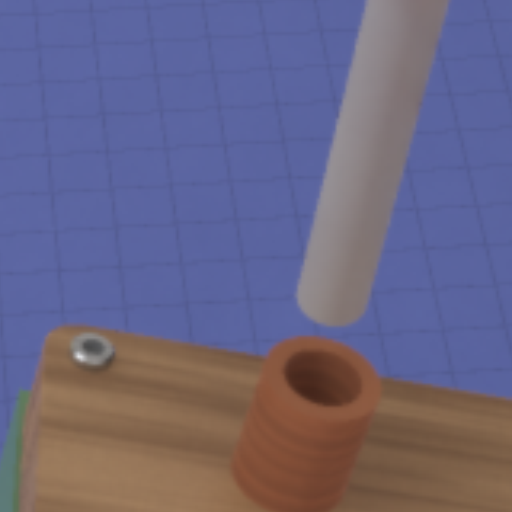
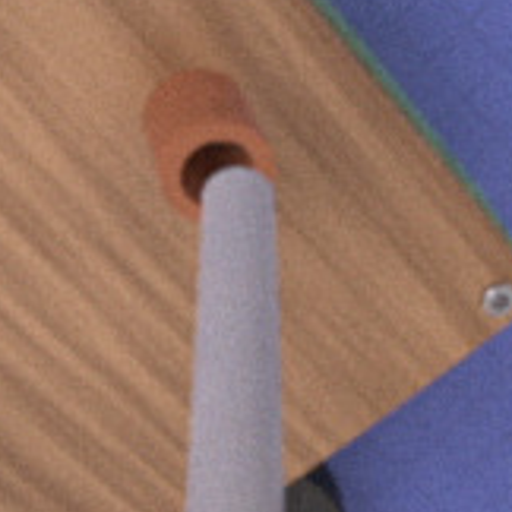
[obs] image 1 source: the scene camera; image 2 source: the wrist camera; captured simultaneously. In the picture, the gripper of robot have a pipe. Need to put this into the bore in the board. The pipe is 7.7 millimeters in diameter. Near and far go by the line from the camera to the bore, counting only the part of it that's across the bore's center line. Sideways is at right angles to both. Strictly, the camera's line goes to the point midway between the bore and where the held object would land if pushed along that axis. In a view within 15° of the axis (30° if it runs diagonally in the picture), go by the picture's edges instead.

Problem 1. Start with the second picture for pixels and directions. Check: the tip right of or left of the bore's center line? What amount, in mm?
1 mm right
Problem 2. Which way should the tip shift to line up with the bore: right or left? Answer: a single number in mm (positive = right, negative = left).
-1
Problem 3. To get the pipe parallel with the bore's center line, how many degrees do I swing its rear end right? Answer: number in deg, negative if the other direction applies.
11
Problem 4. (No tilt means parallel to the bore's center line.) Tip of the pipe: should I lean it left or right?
Left.
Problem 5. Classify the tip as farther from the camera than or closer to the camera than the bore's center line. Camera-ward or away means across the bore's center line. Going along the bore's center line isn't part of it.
Closer
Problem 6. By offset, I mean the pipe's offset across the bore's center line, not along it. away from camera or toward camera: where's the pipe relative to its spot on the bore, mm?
toward camera, 2 mm
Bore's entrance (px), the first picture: (323, 377)
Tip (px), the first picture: (331, 298)
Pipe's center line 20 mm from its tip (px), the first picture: (362, 177)
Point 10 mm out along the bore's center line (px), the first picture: (346, 311)
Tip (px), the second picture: (238, 198)
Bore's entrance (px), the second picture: (217, 174)
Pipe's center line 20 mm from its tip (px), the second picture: (237, 303)
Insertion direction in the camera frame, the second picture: [-0.12, -0.30, 0.95]
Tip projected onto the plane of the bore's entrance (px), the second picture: (221, 156)
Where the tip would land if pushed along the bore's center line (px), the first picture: (308, 365)
